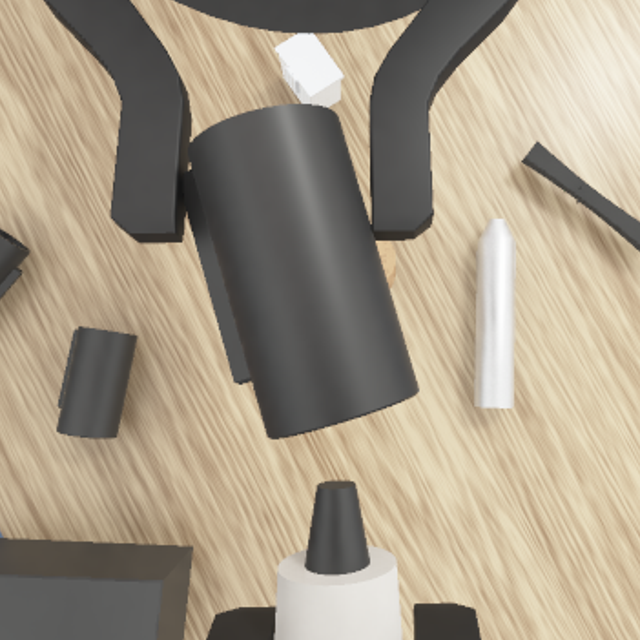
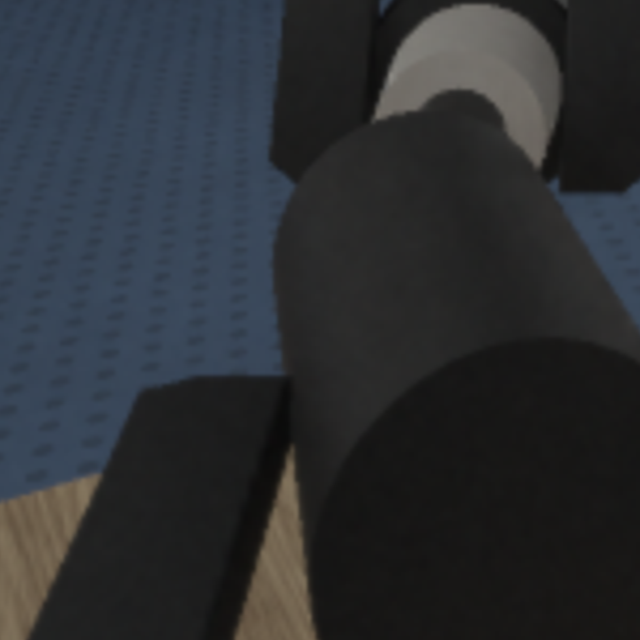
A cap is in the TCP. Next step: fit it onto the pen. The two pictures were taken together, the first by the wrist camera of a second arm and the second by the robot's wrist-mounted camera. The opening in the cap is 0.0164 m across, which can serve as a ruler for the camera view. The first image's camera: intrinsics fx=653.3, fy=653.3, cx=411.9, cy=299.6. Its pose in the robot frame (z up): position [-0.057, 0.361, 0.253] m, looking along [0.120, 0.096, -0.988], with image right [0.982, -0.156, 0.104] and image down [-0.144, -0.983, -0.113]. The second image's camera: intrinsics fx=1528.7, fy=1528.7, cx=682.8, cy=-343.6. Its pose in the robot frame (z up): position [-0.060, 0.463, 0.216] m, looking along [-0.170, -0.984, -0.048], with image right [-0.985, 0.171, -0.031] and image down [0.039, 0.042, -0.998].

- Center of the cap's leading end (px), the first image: (345, 414)
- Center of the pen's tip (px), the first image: (336, 484)
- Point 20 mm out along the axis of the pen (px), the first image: (333, 318)
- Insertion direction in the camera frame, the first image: [0.02, 1.00, -0.05]
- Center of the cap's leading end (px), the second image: (416, 248)
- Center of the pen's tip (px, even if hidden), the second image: (445, 173)
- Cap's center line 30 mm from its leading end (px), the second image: (495, 472)
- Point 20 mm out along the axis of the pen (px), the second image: (408, 277)
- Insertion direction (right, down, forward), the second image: [-0.04, 0.01, 1.00]
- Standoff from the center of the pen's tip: 8 mm
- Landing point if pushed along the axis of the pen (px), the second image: (430, 208)
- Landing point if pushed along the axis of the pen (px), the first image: (346, 479)
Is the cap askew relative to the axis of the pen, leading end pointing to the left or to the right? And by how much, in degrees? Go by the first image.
Right, 15.1 degrees
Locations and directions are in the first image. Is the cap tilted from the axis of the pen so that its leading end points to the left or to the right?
Right
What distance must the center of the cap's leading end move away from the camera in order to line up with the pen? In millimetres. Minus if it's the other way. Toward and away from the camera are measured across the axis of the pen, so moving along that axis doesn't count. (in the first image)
-3
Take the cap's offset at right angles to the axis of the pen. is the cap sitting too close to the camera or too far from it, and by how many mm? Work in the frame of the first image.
too far from the camera, 3 mm
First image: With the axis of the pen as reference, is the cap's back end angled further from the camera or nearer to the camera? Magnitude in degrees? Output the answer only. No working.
Further, 2.2 degrees
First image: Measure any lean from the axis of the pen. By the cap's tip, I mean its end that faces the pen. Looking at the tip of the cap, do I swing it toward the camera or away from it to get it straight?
Away
